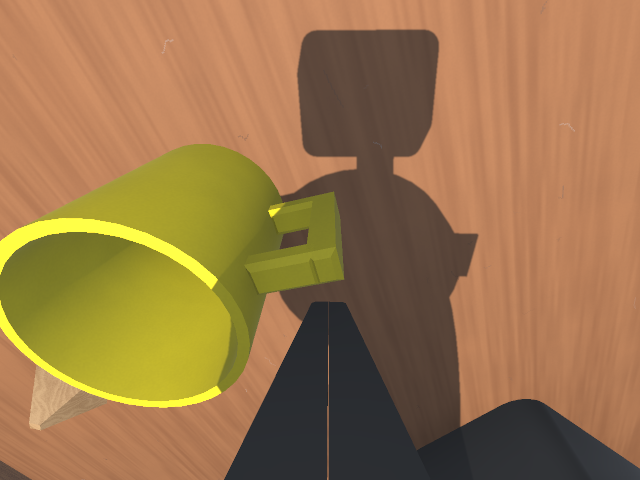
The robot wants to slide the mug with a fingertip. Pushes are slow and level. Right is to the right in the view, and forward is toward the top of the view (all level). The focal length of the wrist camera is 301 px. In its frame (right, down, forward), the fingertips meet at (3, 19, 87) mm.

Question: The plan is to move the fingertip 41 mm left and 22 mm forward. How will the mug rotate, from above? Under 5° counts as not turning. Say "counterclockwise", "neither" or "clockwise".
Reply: counterclockwise
